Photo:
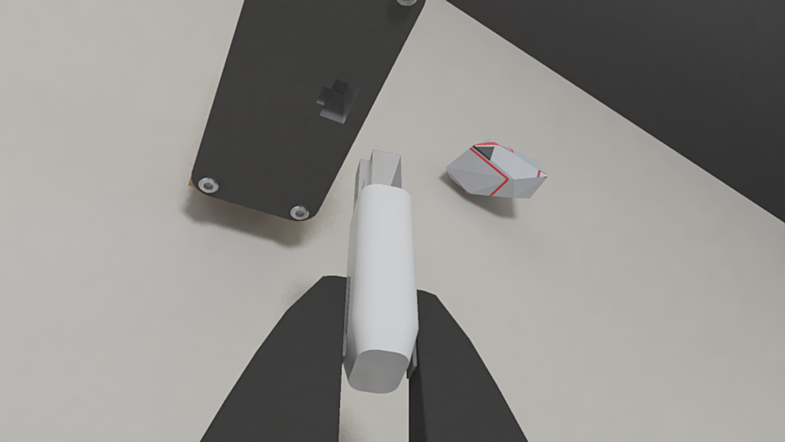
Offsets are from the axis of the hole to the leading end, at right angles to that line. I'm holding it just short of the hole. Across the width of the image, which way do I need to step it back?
To the left.
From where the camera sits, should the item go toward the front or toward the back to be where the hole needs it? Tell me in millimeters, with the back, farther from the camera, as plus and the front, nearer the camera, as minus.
-2.6 mm
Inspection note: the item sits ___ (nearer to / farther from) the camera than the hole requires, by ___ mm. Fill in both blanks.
Farther from, 2.6 mm
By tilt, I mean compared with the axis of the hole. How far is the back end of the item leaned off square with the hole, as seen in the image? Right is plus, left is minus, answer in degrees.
-2°
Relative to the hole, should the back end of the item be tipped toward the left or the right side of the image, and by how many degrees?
Toward the right side, 2 degrees
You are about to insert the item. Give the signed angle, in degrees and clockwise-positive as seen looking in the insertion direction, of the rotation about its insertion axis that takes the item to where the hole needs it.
+11°
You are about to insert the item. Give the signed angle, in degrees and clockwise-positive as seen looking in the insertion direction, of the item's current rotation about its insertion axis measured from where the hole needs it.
-11°
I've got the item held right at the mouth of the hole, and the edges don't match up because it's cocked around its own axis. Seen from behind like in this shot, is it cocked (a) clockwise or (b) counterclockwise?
b
